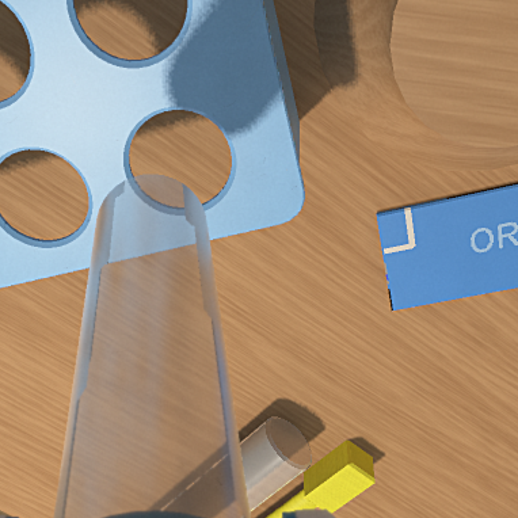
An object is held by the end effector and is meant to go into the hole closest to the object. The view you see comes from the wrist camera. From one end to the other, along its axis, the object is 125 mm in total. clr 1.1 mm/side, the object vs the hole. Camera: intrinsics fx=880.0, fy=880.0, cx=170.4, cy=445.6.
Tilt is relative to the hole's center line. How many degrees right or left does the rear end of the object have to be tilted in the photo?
5° left.

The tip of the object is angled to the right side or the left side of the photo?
It is angled to the left side.

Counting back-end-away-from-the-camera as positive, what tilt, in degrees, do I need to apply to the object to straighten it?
9 degrees

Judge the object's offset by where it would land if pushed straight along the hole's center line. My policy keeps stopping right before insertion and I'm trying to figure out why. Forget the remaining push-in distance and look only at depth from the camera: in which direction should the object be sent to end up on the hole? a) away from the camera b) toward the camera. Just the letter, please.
a

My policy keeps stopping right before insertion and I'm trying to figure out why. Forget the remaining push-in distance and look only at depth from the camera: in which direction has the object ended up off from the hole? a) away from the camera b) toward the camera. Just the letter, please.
b

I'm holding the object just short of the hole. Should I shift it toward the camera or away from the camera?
I should shift it away from the camera.

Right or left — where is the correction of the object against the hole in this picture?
Right

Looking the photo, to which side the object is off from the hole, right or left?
Left
